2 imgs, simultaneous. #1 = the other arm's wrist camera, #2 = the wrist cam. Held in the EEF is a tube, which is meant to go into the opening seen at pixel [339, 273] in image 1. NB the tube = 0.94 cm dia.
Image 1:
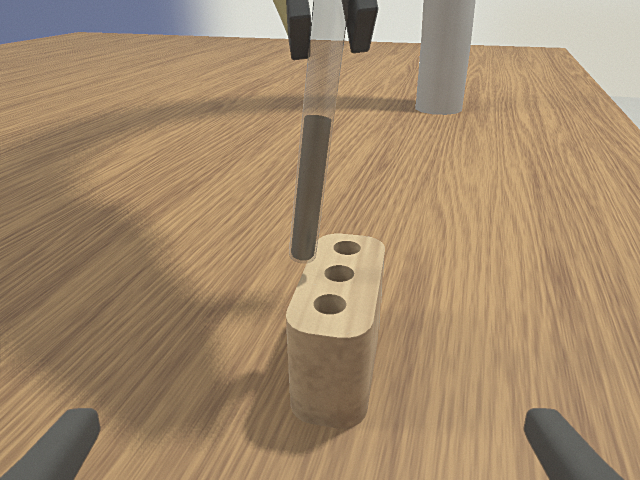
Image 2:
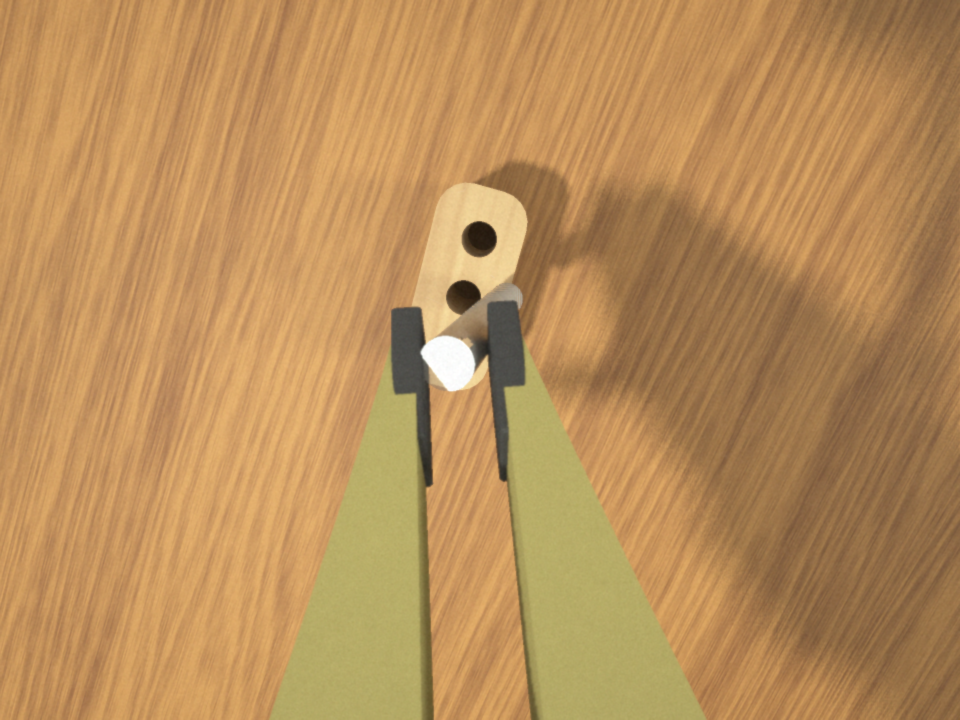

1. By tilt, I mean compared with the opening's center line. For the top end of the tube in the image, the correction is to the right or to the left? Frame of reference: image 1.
left
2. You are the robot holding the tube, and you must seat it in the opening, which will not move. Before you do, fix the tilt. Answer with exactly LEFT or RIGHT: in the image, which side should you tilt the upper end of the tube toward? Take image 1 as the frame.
LEFT
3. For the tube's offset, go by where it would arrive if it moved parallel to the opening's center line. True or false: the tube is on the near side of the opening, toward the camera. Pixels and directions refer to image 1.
True
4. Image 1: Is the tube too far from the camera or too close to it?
Too close to the camera, by 2 mm.
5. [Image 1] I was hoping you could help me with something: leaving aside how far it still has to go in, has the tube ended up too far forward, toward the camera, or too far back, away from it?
forward
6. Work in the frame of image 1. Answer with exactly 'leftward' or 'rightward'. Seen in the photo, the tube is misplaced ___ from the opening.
leftward
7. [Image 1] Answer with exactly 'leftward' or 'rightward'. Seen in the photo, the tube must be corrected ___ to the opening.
rightward
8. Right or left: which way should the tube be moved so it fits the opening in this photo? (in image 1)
right
